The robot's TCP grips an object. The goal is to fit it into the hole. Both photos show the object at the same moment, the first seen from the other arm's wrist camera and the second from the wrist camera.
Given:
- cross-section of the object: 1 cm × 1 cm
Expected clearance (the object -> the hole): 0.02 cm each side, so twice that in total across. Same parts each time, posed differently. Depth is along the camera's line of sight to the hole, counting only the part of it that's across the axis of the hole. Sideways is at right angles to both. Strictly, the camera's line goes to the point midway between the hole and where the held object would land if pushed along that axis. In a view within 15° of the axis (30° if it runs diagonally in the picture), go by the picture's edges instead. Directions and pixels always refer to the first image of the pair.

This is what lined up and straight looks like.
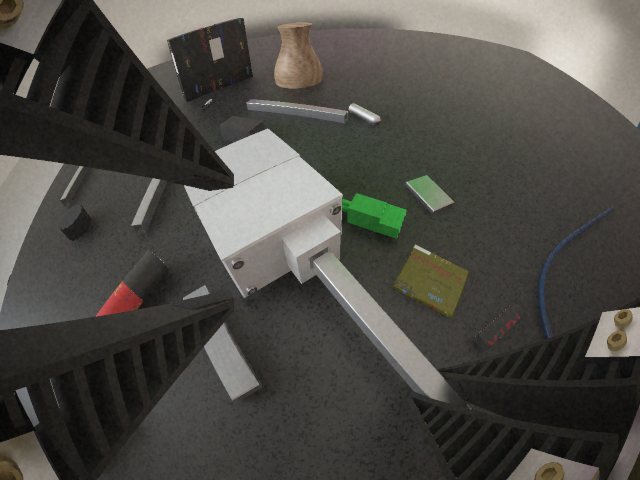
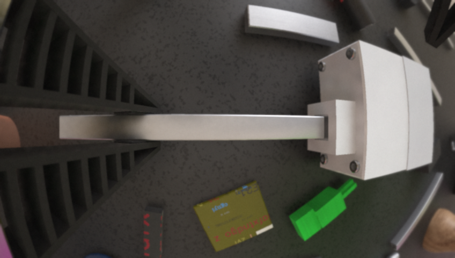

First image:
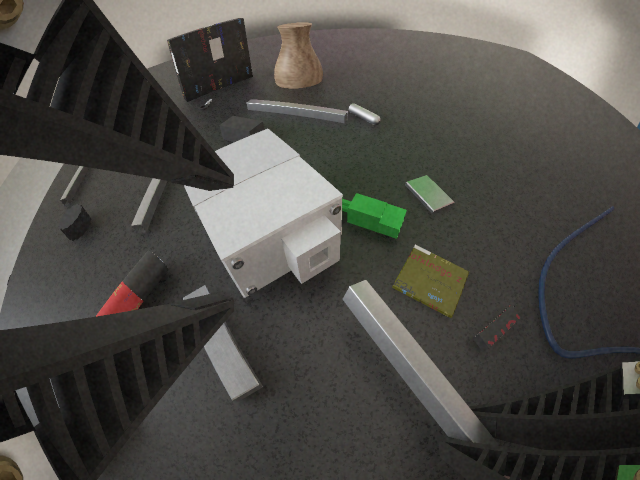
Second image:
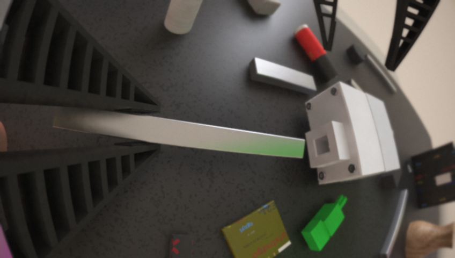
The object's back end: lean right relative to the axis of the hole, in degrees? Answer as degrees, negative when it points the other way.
-3

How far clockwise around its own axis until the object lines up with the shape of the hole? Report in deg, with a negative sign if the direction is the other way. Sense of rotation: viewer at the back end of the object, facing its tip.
-20
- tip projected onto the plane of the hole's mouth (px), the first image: (324, 255)

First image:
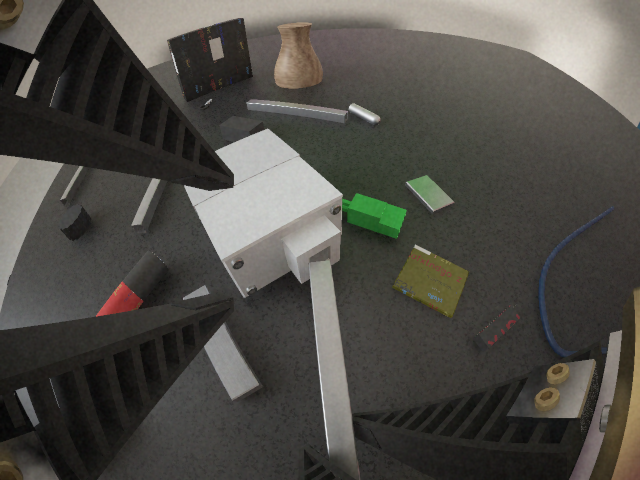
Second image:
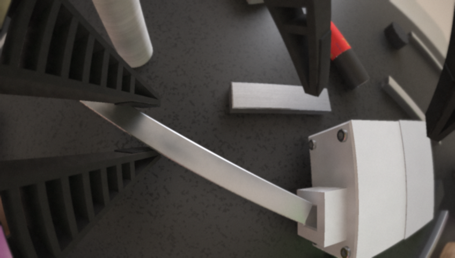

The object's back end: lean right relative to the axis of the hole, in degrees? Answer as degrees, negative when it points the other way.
-27

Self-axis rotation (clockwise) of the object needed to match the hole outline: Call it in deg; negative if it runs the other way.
0

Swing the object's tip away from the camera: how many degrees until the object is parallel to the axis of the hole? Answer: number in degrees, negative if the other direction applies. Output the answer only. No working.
-11
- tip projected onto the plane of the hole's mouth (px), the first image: (315, 262)

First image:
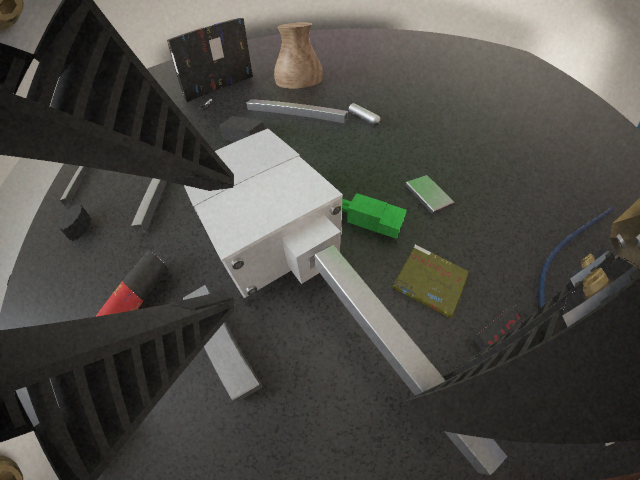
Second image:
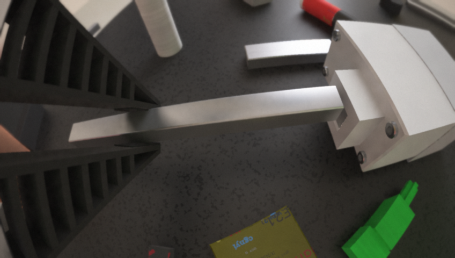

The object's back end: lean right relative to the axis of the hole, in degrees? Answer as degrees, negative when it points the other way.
-2

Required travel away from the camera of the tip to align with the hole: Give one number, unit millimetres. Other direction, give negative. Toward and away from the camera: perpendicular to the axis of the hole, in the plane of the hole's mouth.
6

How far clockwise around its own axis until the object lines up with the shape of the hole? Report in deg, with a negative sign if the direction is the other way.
-2

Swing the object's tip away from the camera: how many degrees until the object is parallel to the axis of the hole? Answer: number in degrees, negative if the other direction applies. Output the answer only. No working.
1
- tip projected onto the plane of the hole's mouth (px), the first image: (320, 251)

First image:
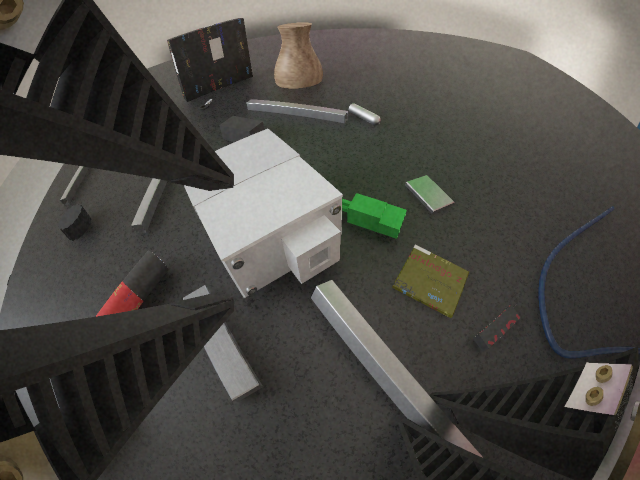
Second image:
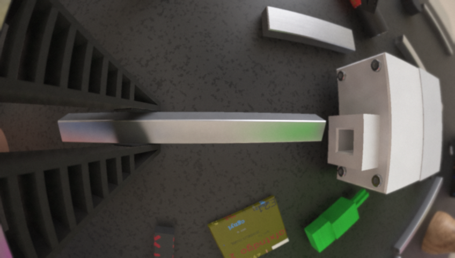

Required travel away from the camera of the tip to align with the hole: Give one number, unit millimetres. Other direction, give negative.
-7

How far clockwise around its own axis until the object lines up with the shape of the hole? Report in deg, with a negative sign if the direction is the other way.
-22

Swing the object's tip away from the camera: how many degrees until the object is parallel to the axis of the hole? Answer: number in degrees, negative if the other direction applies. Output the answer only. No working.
3
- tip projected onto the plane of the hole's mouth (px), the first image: (310, 275)

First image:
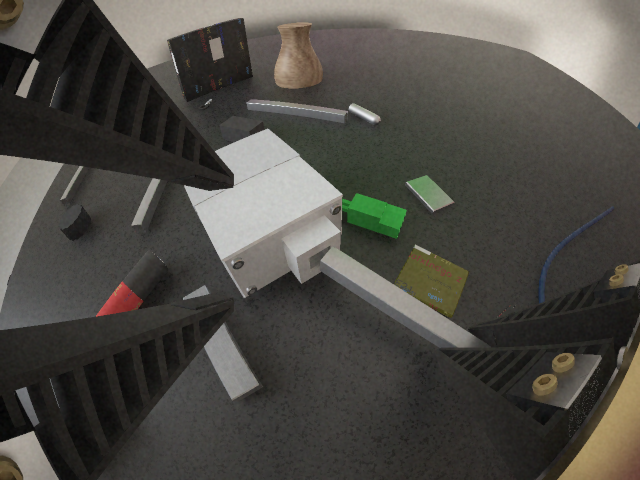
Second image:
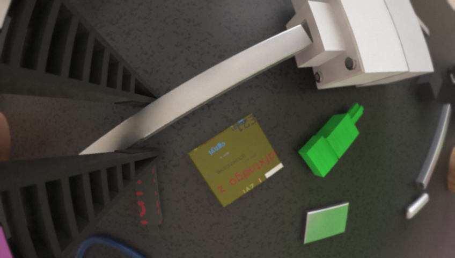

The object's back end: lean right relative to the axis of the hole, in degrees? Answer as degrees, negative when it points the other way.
16

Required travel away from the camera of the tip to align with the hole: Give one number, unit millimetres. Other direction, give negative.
1

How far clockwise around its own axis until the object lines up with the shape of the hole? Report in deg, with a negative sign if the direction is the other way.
-2

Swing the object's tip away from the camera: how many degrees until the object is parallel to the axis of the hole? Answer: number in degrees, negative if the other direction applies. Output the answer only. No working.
13
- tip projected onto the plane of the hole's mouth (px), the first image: (323, 255)
